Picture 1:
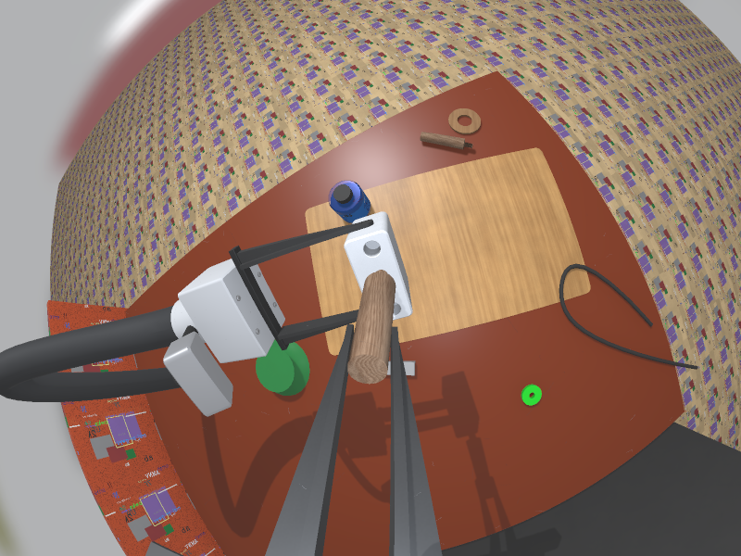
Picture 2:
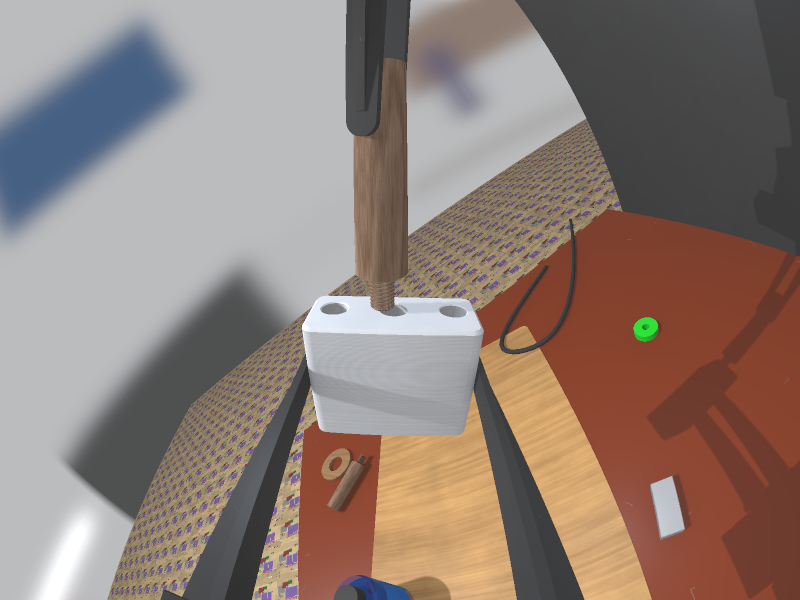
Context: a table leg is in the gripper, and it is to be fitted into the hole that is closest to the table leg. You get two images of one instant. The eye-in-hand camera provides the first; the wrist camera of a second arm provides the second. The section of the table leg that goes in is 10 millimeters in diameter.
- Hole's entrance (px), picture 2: [393, 309]
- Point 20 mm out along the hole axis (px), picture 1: [382, 294]
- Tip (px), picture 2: [382, 305]
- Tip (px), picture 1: [381, 275]

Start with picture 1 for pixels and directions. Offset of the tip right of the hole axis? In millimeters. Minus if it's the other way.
-1.3
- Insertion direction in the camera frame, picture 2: [-0.02, 0.91, 0.42]
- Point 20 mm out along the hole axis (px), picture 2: [394, 262]
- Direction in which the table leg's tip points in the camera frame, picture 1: [0.10, -0.43, 0.90]

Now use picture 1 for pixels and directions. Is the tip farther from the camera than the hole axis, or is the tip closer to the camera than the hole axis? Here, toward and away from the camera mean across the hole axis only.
Closer

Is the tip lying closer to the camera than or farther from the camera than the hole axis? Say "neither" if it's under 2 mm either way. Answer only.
Closer
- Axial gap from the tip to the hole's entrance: 1.5 mm

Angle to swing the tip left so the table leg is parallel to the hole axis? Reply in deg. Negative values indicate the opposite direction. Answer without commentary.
3
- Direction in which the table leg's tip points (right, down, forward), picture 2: [-0.01, 0.89, 0.46]
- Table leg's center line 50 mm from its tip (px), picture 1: [375, 316]
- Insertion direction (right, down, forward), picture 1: [0.05, -0.43, 0.90]
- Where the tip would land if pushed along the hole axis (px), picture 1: [381, 275]
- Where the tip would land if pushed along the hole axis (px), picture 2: [382, 308]
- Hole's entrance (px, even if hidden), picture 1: [383, 280]
